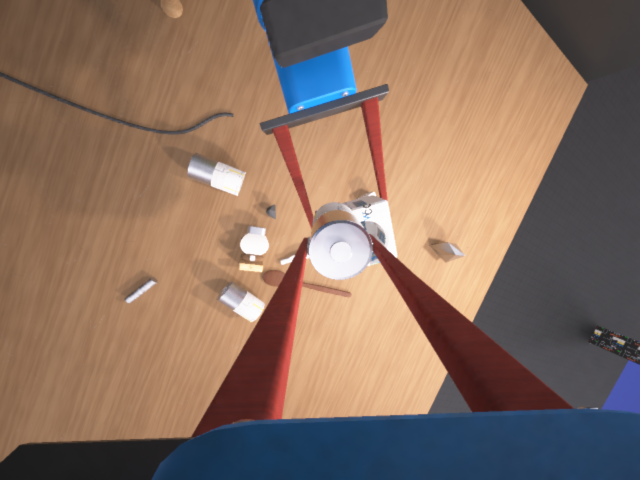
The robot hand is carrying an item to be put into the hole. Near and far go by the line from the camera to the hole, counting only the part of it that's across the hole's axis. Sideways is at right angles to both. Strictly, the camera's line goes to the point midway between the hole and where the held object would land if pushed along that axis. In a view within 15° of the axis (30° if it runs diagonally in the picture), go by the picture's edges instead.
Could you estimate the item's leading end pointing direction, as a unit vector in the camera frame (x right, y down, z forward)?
[0.00, -0.31, 0.95]
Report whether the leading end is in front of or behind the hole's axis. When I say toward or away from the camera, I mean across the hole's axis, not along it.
In front
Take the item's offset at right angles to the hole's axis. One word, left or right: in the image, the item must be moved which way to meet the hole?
right
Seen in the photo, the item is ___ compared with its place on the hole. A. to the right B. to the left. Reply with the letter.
B
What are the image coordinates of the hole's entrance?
[365, 241]
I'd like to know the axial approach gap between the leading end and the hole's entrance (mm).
3.2
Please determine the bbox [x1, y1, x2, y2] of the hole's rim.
[345, 221, 386, 260]
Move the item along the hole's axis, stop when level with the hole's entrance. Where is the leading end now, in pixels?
[333, 222]
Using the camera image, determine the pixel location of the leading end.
[334, 223]
